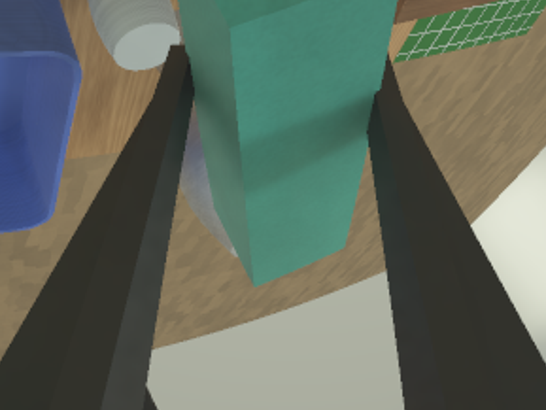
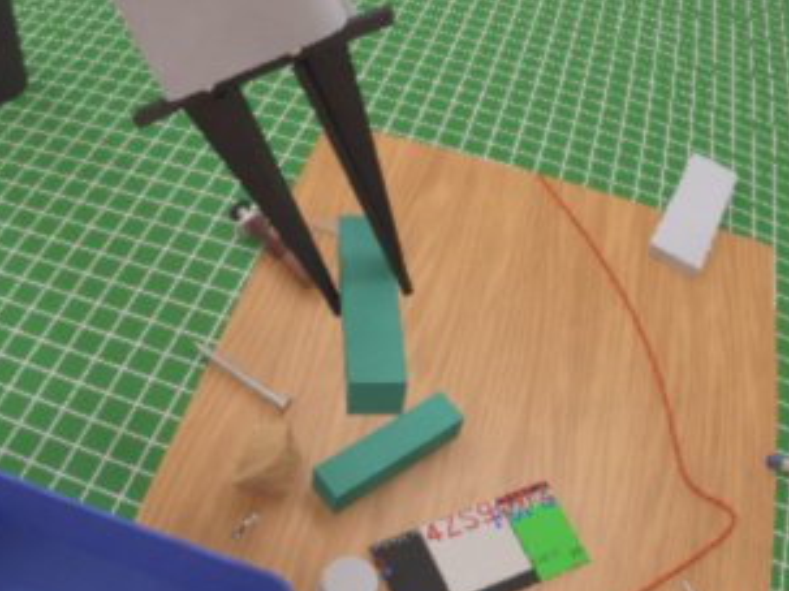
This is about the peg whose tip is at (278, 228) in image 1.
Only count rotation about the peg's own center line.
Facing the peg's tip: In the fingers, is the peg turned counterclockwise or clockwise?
Clockwise

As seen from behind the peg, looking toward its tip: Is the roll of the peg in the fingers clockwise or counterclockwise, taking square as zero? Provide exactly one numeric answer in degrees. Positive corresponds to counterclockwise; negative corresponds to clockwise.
26

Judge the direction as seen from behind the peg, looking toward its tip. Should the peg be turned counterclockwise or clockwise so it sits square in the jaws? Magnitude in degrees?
Clockwise, 26 degrees
